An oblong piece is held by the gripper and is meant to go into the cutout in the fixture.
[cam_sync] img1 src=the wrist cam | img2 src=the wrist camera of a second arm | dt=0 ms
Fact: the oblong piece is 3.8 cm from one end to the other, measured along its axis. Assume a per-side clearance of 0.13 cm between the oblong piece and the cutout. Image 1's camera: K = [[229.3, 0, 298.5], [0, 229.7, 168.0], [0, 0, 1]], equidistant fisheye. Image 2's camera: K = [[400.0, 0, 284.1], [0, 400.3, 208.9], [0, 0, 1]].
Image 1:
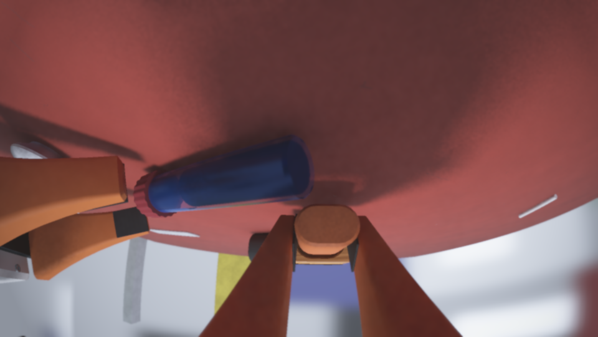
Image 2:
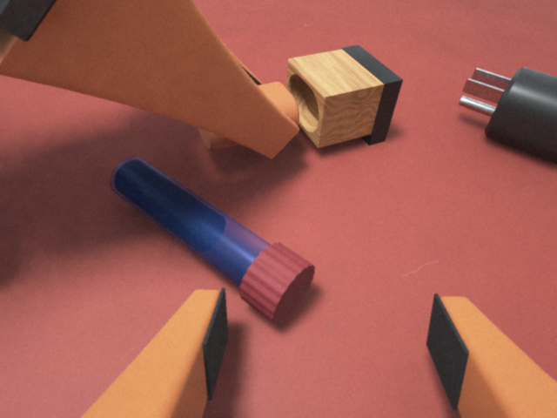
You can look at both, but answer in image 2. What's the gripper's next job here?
It's lined up and straight, so slide it straight in.
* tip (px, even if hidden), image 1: [321, 239]
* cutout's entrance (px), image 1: [320, 240]
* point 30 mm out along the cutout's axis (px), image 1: [323, 231]
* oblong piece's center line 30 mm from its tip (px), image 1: [326, 228]
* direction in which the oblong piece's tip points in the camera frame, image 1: [0.03, 0.44, 0.90]
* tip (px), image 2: [287, 105]
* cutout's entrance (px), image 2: [302, 103]
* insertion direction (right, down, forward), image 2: [0.90, -0.28, 0.33]
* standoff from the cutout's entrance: 6.9 mm
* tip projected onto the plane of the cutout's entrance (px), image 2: [302, 102]
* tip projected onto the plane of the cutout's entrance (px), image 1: [320, 240]
